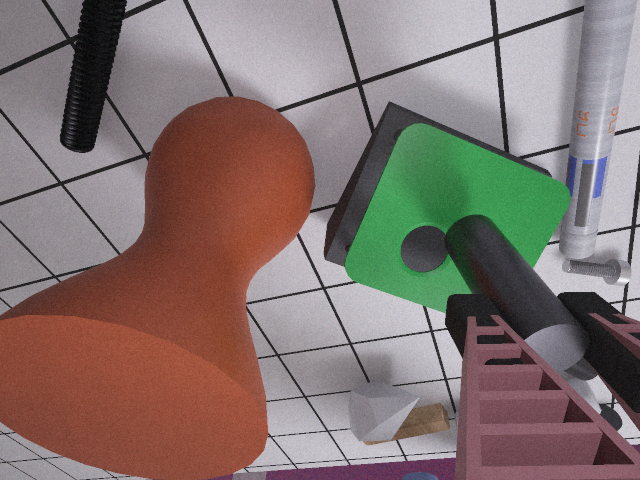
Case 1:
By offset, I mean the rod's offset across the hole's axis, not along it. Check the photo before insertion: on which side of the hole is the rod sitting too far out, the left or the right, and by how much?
The right, 11 mm
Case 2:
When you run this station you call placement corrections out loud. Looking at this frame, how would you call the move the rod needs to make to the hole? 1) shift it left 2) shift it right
1
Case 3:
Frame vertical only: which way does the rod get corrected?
Toward the bottom
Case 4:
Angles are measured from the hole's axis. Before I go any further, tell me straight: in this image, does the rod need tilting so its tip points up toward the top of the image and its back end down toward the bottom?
No
